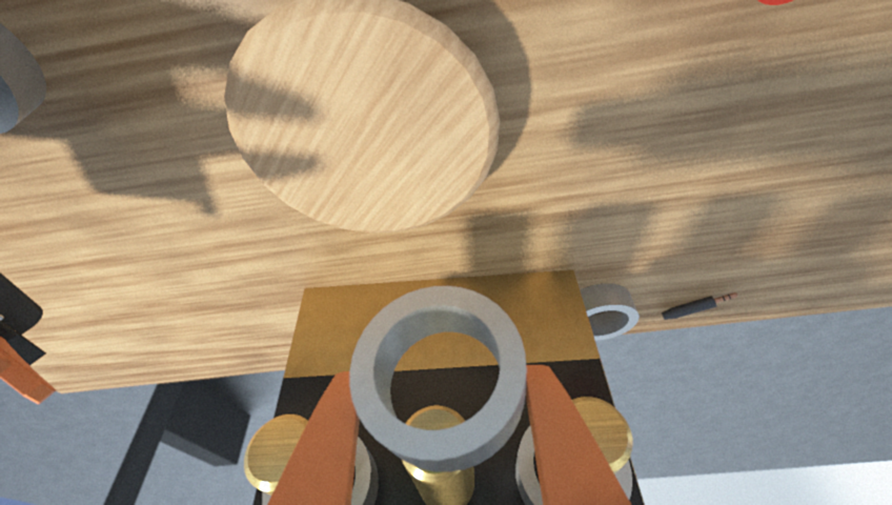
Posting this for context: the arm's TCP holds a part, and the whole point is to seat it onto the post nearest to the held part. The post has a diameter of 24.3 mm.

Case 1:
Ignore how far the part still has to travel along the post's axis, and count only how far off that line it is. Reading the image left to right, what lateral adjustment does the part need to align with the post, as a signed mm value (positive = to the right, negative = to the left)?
-6.9 mm
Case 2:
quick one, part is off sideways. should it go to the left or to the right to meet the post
to the left
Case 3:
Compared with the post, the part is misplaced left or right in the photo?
Right
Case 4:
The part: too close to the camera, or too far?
Too far
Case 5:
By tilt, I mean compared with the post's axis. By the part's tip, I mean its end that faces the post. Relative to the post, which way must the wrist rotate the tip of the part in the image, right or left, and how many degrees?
Left, 5.4 degrees
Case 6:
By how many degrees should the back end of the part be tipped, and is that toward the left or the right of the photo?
5.4°, toward the right.
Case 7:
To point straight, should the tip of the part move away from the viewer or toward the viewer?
toward
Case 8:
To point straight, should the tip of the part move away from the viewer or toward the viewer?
toward
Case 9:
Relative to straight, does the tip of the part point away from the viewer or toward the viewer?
away
